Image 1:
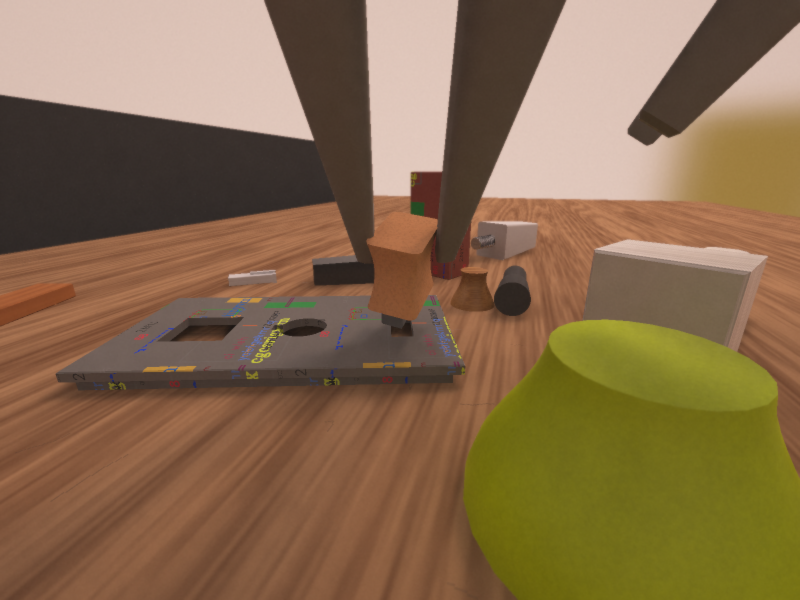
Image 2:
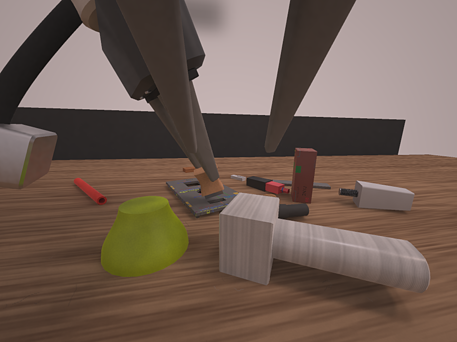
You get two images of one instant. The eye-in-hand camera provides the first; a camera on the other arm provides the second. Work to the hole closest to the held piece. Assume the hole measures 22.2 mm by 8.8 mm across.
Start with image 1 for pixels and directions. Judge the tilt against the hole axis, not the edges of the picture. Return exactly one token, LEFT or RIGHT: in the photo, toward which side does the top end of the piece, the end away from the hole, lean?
RIGHT
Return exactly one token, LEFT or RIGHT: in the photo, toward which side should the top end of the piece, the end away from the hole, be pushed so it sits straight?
LEFT
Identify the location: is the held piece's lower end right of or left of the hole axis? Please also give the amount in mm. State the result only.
Left, 0.1 mm
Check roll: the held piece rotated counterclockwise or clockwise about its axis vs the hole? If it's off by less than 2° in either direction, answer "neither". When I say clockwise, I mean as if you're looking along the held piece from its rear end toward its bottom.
Clockwise
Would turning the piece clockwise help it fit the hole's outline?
No.
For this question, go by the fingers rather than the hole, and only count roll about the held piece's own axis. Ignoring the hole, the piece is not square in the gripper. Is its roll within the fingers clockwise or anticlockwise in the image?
Clockwise
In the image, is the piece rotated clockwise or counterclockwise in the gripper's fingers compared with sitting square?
clockwise
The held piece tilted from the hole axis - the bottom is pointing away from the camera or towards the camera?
Away
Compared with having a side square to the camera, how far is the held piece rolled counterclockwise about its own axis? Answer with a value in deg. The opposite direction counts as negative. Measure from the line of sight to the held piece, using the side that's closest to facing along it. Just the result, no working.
-18
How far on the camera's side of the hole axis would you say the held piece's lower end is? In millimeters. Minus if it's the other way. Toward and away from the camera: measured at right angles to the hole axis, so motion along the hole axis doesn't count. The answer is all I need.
+3.4
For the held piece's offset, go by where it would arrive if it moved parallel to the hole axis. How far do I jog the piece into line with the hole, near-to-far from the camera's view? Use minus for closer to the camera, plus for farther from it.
+3.4 mm
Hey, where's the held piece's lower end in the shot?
[401, 310]
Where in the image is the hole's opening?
[401, 325]
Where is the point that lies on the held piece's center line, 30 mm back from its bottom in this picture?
[404, 243]
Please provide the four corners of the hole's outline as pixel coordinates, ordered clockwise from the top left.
[390, 315], [410, 315], [414, 336], [391, 336]
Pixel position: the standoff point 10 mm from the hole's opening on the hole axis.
[401, 302]
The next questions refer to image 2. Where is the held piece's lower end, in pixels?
[214, 194]
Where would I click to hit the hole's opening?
[216, 200]
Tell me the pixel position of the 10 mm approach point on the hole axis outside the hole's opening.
[216, 192]
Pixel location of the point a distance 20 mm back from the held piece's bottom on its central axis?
[209, 180]
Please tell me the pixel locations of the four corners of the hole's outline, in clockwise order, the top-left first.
[206, 201], [223, 197], [226, 200], [210, 203]
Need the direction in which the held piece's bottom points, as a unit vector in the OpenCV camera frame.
[0.25, 0.88, 0.40]
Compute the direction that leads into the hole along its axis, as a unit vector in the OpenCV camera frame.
[-0.02, 0.97, 0.22]
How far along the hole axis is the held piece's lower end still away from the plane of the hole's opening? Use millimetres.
8.0 mm
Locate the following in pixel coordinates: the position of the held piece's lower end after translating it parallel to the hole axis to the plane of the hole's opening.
[214, 201]
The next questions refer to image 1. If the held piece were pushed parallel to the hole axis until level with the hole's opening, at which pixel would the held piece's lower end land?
[401, 328]
